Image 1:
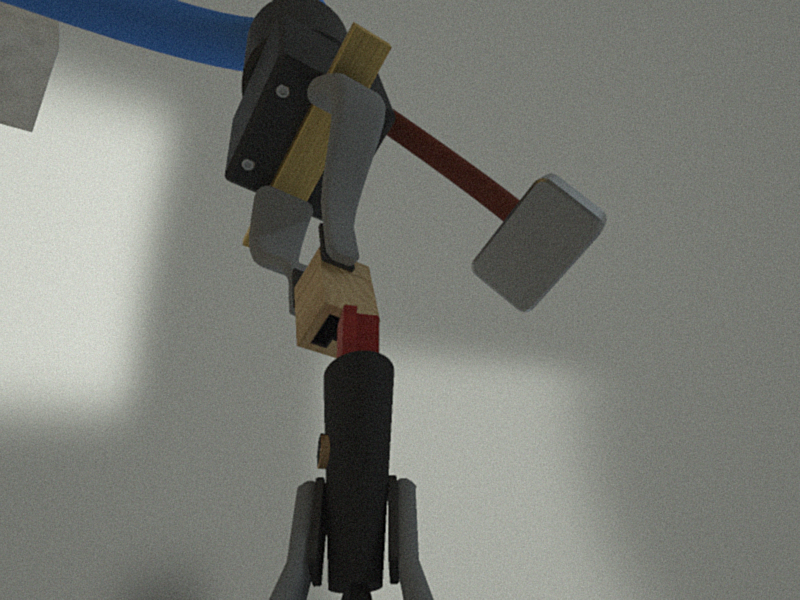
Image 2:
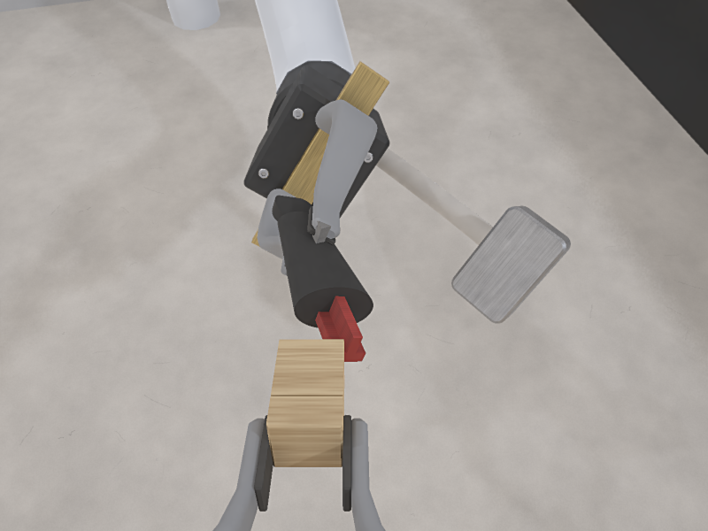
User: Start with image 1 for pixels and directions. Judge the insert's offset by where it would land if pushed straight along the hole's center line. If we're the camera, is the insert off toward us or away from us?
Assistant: toward us
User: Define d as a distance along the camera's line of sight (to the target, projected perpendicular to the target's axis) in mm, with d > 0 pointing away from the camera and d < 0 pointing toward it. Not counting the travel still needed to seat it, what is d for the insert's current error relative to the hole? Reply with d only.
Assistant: -8.6
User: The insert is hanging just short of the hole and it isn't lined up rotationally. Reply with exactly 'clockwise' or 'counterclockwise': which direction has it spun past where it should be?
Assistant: counterclockwise
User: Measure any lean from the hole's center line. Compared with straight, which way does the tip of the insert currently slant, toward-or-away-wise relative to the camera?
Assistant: Toward the camera
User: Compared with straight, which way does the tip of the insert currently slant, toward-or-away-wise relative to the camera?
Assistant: Toward the camera
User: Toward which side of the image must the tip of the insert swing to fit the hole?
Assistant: Left
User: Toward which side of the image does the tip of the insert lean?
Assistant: Right
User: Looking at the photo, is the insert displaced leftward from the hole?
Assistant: No
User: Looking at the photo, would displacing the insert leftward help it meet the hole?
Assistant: Yes
